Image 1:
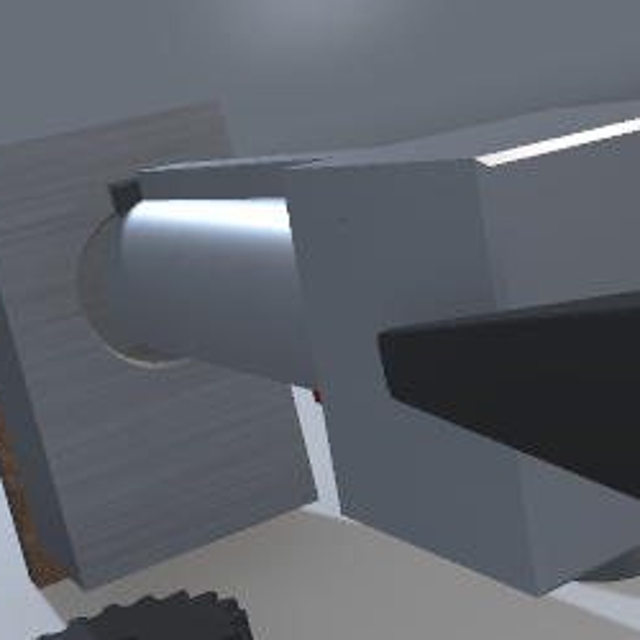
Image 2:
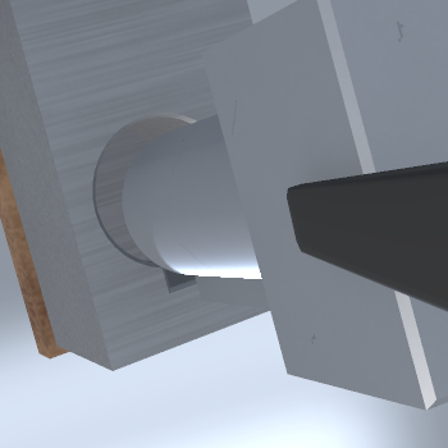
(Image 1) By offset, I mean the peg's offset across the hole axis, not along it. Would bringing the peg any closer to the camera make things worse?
Yes
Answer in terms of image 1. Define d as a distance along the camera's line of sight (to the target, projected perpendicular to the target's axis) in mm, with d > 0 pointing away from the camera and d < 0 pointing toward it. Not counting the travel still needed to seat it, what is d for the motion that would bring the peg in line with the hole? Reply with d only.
0.9
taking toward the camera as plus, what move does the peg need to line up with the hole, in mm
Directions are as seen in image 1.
-0.9 mm
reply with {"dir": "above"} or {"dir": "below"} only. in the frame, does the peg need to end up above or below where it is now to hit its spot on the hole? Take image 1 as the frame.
{"dir": "below"}
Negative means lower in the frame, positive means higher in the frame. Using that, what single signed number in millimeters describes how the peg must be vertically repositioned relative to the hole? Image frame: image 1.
-2.5 mm
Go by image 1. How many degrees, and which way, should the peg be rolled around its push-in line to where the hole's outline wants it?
2° counterclockwise.
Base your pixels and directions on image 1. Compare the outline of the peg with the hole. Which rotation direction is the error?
Clockwise
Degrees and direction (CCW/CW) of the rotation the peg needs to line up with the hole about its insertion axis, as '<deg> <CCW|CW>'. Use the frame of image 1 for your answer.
2 CCW
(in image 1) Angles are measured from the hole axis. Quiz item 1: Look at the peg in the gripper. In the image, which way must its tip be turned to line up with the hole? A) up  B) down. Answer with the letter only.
B
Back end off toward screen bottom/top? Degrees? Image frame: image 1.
Toward screen bottom, 4°
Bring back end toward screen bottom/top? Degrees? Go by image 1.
Toward screen top, 4°
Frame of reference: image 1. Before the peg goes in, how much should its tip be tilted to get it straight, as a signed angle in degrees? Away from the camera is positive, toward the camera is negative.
+5°
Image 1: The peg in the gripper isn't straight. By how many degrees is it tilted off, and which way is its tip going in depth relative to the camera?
5°, tip toward the camera
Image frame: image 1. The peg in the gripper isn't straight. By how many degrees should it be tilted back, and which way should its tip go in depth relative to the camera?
5°, tip away from the camera
